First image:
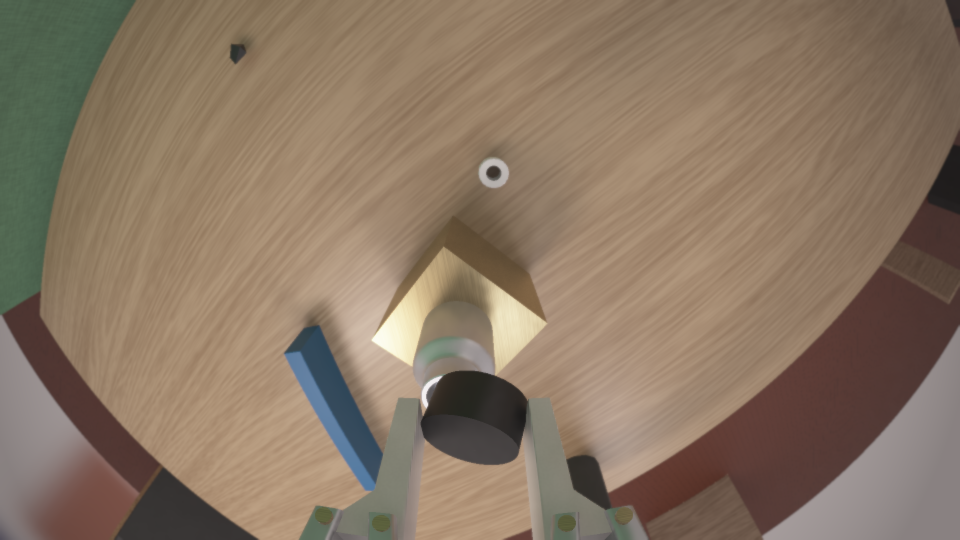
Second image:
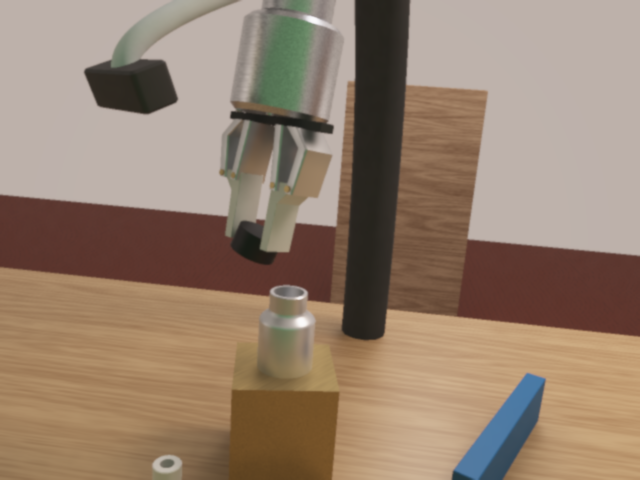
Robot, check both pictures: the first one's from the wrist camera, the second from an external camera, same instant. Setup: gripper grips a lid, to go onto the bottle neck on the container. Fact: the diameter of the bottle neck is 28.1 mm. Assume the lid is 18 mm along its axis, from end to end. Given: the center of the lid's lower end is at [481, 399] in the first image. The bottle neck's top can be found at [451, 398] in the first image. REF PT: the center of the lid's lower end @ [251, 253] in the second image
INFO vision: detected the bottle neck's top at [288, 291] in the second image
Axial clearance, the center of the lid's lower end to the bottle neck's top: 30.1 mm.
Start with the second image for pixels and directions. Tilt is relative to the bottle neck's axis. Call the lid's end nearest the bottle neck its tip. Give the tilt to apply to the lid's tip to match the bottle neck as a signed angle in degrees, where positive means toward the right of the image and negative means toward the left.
+22°
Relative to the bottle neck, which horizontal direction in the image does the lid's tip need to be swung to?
Right
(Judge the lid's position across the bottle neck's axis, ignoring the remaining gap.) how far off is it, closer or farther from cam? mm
closer, 5.7 mm
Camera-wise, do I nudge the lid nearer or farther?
farther
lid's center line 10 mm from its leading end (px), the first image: [474, 423]
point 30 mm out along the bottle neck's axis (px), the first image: [446, 446]
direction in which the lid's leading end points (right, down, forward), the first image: [0.26, -0.59, 0.76]
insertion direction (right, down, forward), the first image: [0.01, -0.37, 0.93]
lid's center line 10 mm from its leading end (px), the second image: [257, 241]
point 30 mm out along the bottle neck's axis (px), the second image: [291, 253]
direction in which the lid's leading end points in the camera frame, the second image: [-0.43, 0.87, 0.24]
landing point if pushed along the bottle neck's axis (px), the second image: [250, 292]
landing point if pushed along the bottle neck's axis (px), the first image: [481, 352]
